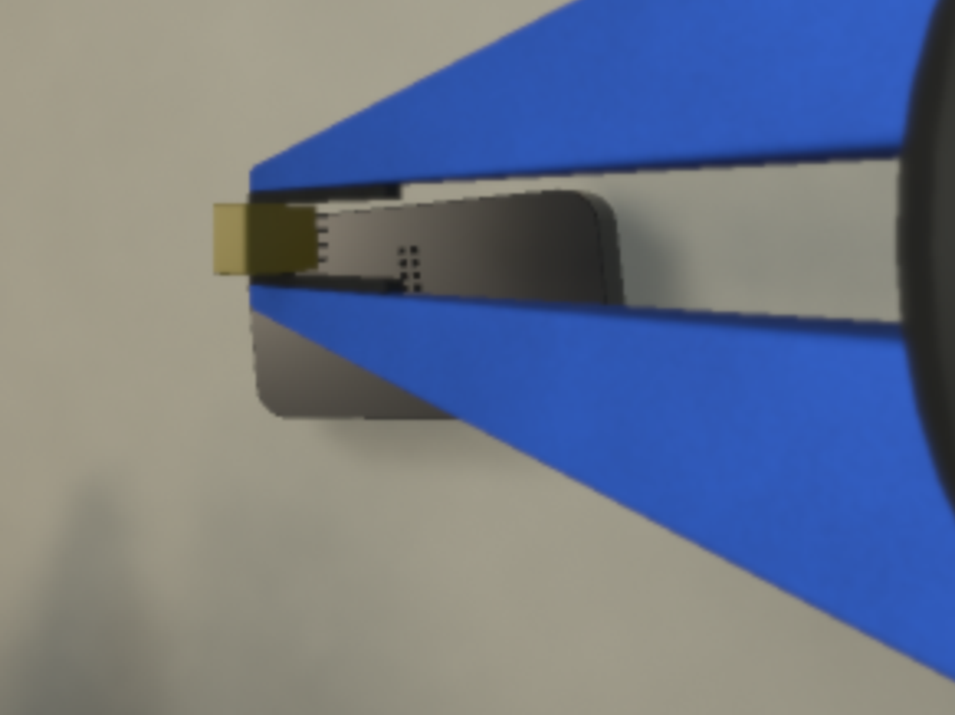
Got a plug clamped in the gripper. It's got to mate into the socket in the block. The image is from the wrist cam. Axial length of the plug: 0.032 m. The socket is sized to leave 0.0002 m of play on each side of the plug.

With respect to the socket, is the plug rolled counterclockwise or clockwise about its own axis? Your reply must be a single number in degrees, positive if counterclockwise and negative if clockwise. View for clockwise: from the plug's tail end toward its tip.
-5

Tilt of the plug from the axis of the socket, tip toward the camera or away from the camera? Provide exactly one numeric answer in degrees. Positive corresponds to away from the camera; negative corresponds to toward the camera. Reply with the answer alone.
0

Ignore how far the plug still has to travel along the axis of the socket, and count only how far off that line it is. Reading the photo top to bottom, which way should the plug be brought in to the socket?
Toward the bottom

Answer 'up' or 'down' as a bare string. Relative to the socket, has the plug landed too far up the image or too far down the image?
up
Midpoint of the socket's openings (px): (409, 269)
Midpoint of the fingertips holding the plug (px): (257, 238)
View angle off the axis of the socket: 22°
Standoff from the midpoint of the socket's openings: 37.8 mm
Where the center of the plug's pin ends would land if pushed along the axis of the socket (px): (403, 236)
